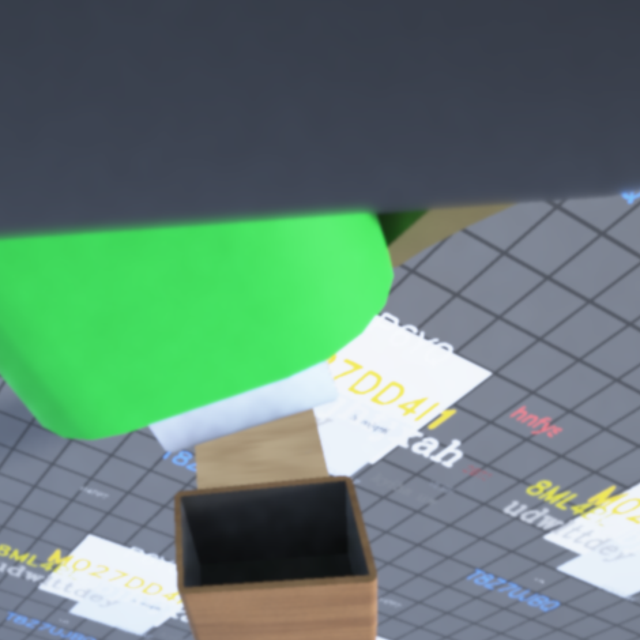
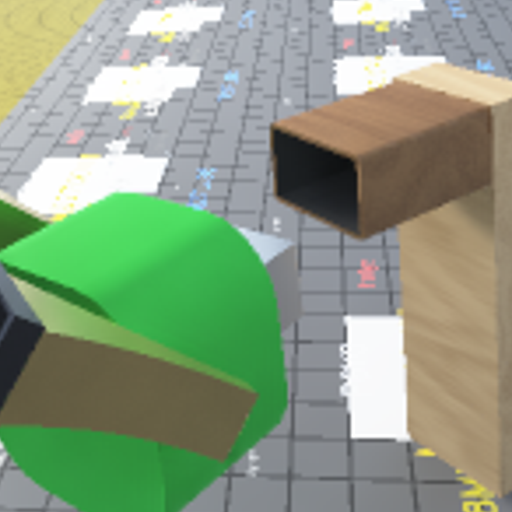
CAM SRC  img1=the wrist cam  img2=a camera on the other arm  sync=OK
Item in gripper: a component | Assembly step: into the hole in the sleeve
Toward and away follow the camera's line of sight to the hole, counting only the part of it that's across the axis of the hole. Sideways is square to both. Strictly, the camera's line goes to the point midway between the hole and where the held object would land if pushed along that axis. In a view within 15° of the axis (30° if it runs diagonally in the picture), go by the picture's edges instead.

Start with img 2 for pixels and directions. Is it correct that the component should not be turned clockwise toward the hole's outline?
No

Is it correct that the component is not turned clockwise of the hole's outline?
Yes

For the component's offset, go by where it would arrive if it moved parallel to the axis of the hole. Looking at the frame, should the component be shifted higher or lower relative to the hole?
Higher

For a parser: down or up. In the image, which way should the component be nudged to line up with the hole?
up

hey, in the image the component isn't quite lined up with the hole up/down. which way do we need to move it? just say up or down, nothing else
up

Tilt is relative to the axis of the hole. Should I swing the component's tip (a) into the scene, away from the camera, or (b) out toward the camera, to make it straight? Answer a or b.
b

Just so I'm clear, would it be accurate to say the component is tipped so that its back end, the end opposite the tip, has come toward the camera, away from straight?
Yes

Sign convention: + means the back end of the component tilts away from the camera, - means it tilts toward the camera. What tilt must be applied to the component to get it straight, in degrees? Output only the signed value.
+11

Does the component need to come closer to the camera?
Yes.

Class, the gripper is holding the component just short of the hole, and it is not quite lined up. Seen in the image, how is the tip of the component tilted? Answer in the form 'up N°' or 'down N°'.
up 8°
